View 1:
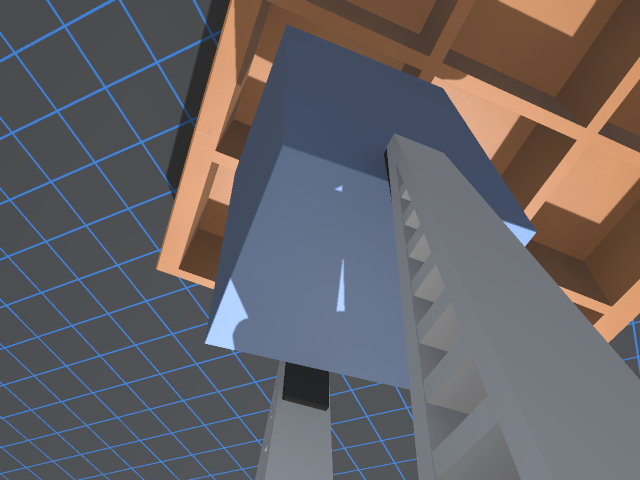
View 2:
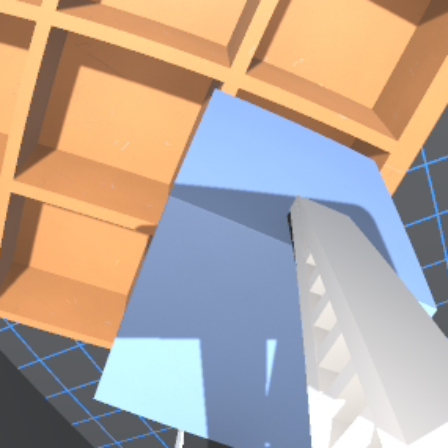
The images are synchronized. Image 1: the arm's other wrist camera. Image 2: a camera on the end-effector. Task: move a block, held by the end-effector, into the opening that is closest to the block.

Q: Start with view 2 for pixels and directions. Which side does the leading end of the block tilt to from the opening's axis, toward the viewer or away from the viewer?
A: Away

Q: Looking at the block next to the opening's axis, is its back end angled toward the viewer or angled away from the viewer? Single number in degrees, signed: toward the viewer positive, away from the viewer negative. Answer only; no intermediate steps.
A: 5

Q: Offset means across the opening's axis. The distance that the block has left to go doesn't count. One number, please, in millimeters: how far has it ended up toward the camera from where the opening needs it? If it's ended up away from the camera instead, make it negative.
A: +6 mm

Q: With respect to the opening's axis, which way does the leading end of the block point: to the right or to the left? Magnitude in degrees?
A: Right, 5°

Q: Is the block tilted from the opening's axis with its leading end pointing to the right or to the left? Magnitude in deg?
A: Right, 5°

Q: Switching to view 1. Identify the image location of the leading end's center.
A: (334,132)

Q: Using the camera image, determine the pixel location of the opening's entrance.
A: (312,113)

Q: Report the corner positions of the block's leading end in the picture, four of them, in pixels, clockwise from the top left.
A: (286,23), (443,88), (371,216), (234,172)

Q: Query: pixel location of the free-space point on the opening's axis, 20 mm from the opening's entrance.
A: (308,132)

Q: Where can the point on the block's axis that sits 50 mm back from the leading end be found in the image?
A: (345,205)

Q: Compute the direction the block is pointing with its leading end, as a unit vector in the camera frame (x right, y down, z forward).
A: [-0.04, -0.60, 0.80]

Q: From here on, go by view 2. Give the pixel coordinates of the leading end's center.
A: (261,196)

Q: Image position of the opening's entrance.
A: (282,191)

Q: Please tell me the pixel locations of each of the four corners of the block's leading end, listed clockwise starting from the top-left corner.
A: (215,88), (374,160), (298,288), (156,232)

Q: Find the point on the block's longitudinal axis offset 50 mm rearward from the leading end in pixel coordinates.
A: (256,270)

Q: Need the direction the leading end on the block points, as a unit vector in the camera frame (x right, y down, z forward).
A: [0.09, -0.59, 0.80]

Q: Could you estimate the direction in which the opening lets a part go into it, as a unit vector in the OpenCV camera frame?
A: [-0.02, -0.64, 0.77]

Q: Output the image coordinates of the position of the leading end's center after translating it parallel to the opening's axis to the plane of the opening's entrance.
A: (258,183)

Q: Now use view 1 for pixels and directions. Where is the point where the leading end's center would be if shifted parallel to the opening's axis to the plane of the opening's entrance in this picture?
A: (335,122)

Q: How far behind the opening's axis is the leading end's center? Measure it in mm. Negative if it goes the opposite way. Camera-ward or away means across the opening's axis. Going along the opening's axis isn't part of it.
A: 2

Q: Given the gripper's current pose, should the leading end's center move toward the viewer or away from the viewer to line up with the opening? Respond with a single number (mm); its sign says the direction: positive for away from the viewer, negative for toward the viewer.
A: -2

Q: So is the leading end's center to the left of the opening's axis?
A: No

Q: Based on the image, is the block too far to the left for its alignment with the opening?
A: No
